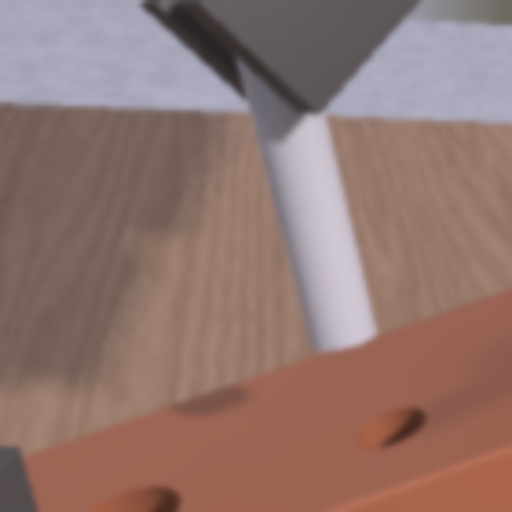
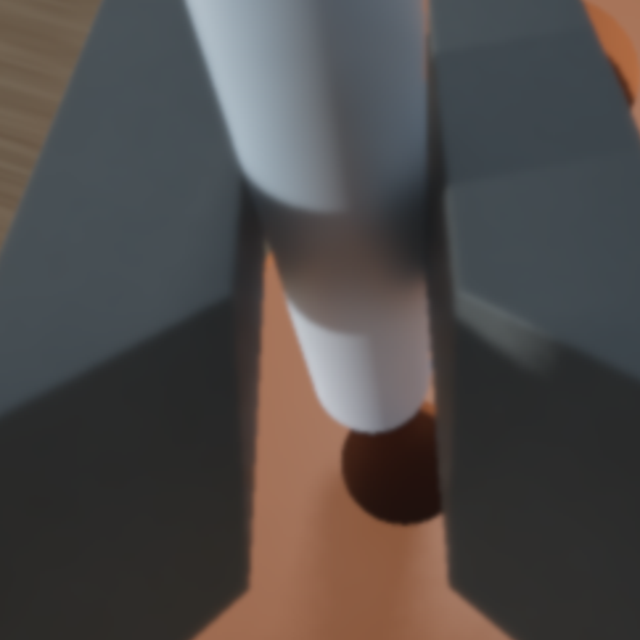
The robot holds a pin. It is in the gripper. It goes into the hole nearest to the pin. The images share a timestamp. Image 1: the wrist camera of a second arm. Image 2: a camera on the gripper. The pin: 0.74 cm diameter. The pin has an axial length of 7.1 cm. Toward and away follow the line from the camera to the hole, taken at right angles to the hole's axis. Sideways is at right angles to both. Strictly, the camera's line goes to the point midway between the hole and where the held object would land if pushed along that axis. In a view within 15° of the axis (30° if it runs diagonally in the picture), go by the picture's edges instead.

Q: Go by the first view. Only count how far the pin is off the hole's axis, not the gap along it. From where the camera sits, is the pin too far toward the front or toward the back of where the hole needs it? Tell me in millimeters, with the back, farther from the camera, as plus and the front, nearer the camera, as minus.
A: -1.7 mm

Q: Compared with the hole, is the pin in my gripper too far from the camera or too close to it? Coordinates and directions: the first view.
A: It's too close to the camera.

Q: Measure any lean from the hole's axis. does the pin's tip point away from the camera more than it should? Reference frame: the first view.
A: no

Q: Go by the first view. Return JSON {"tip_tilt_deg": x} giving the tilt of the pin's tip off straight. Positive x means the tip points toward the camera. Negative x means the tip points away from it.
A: {"tip_tilt_deg": 4}

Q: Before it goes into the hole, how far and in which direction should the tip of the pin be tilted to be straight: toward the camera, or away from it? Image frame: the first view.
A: 4° away from the camera

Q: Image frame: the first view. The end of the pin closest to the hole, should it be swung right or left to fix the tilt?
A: It should be swung right.

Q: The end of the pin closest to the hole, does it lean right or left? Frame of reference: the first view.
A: It leans left.

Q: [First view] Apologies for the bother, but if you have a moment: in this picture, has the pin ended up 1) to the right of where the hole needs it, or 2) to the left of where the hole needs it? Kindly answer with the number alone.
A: 2

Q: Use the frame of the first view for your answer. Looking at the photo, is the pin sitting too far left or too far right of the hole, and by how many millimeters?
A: Too far left, 1.0 mm

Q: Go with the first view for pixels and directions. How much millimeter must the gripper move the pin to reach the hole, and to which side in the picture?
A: 1.0 mm to the right
